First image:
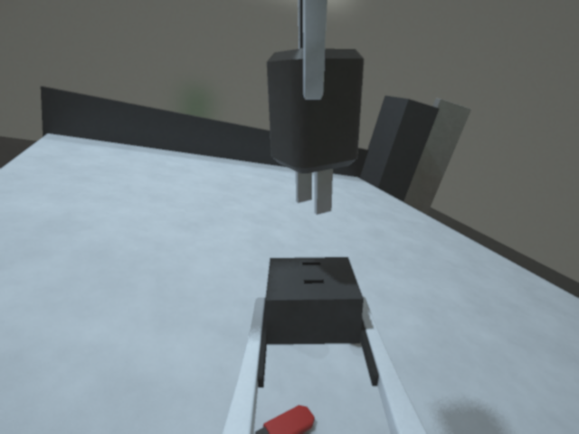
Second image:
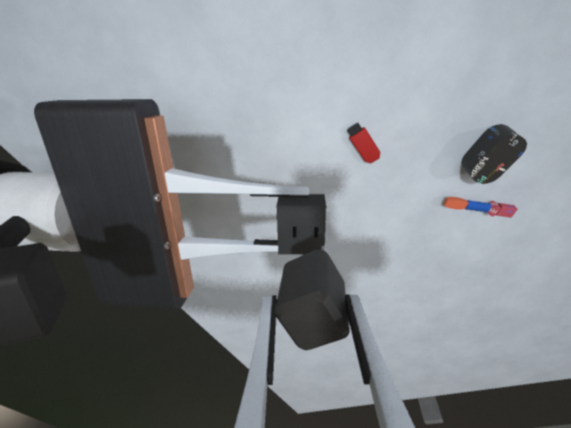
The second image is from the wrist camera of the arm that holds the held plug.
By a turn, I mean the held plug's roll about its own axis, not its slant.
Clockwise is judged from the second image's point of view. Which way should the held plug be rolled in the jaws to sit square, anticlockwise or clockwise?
clockwise
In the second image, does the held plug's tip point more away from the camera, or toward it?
away
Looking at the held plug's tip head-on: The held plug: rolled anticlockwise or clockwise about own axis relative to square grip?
clockwise
